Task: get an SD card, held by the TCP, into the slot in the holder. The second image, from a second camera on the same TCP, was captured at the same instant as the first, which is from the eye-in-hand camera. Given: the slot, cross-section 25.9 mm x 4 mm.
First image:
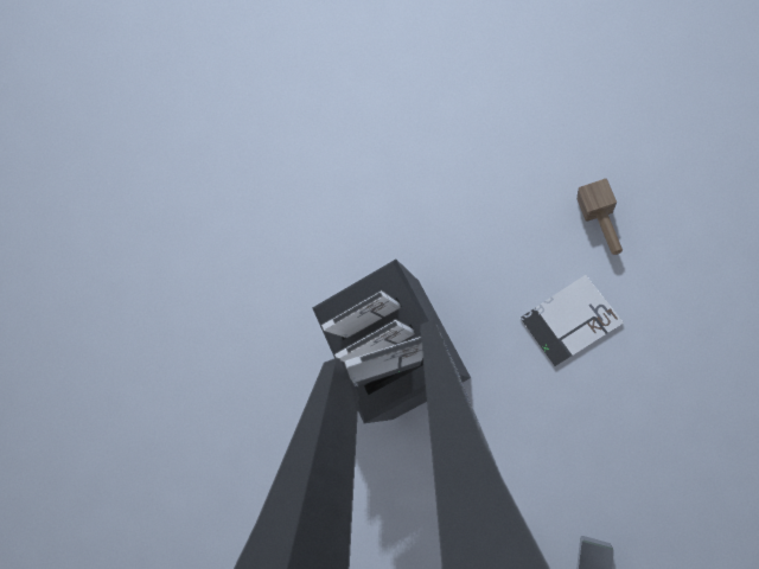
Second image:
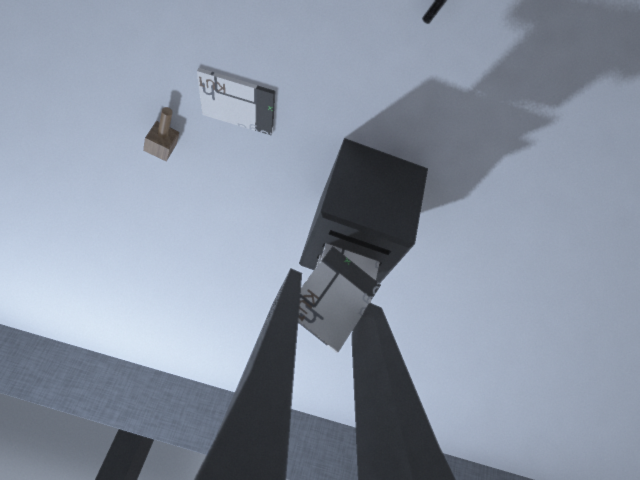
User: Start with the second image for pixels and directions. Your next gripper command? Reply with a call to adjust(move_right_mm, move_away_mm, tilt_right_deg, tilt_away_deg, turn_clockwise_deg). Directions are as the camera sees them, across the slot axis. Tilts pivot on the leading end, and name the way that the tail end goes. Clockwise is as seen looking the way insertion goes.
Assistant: adjust(-0.8, -0.2, 18, 3, -8)
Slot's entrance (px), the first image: (396, 373)
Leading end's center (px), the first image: (386, 373)
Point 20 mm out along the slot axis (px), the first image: (380, 370)
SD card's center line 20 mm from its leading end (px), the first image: (386, 360)
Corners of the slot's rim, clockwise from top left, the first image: (363, 385), (424, 351), (430, 361), (368, 395)
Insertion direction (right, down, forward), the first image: [0.28, 0.23, 0.93]
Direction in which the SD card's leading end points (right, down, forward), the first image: [0.00, 0.37, 0.93]
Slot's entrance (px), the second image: (359, 242)
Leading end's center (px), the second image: (356, 266)
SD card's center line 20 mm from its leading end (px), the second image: (328, 305)
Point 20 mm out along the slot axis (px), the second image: (348, 287)
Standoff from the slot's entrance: 10.5 mm
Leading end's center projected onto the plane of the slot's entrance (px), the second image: (361, 243)
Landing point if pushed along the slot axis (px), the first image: (394, 374)

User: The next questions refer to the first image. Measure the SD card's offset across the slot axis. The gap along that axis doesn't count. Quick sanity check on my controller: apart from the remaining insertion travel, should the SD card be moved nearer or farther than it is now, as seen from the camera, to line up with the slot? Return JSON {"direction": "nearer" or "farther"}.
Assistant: {"direction": "nearer"}

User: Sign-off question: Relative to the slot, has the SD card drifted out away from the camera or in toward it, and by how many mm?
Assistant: Out away from the camera, 0.7 mm
